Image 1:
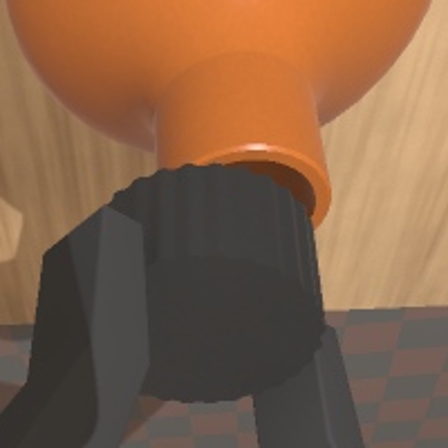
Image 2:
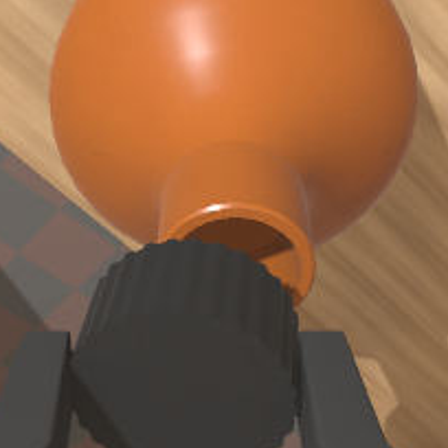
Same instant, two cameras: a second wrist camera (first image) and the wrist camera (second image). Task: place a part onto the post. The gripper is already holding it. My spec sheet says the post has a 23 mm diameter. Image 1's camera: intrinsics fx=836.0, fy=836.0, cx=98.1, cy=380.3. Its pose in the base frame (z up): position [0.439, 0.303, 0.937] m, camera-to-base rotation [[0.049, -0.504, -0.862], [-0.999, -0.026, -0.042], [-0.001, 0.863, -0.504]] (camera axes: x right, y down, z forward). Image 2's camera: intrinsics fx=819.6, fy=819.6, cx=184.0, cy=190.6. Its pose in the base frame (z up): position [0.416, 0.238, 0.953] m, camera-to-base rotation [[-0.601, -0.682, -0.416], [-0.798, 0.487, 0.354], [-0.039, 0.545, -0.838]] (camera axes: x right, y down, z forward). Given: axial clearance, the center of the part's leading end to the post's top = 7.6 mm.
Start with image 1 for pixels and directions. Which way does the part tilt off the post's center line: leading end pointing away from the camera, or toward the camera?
away

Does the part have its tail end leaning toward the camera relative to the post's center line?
yes

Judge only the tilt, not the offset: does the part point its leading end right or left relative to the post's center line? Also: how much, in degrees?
2.1° right

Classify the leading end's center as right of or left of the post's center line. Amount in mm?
6.2 mm left

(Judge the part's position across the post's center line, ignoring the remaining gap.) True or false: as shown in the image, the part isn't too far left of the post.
False

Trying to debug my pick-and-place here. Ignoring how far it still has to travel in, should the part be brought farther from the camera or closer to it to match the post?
Farther

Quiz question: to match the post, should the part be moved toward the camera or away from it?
Away from it
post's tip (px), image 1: (243, 211)
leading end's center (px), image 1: (199, 250)
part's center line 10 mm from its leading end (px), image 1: (200, 310)
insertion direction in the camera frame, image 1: [0.00, -0.86, 0.50]
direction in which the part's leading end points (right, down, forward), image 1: [0.05, -0.82, 0.56]
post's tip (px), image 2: (234, 271)
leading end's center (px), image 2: (193, 324)
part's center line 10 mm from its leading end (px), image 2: (184, 376)
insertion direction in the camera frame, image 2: [0.04, -0.54, 0.84]
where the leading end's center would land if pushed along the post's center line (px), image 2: (194, 288)
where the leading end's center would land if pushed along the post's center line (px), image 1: (196, 205)

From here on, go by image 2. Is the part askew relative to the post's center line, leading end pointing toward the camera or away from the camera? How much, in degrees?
1.4° away
